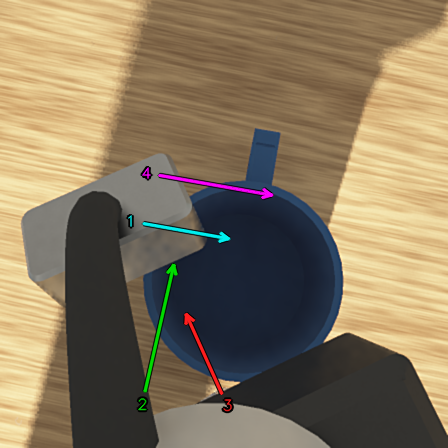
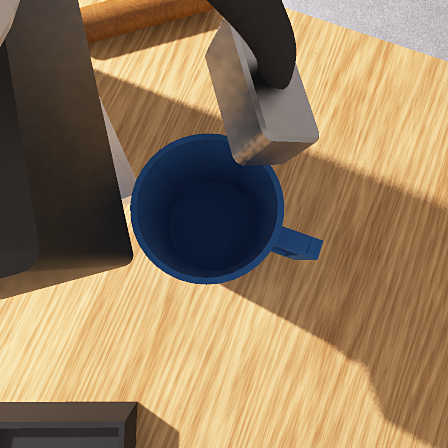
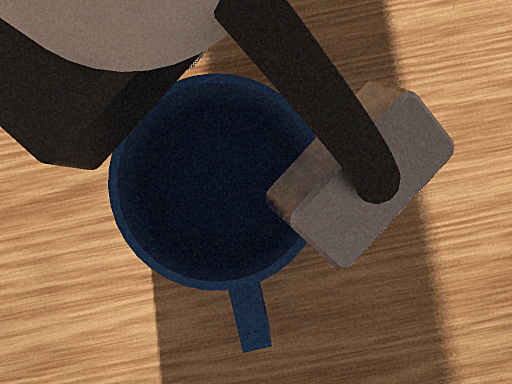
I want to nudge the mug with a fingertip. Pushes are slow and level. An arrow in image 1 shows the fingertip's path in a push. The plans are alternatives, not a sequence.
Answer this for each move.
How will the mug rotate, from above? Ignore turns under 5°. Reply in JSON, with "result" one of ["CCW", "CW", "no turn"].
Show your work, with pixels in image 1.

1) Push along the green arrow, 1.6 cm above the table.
Center of mass: [241, 268]
Path: [145, 390] to [173, 265]
Looking along the push, its line passes 3.7 cm left of the center of mass.
Pushing on the left turns it clockwise.
Answer: {"result": "CW"}

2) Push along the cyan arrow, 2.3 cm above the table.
Center of mass: [241, 268]
Path: [144, 223] to [228, 238]
Looking along the push, its line passes 1.5 cm left of the center of mass.
Pushing on the left turns it clockwise.
Answer: {"result": "CW"}
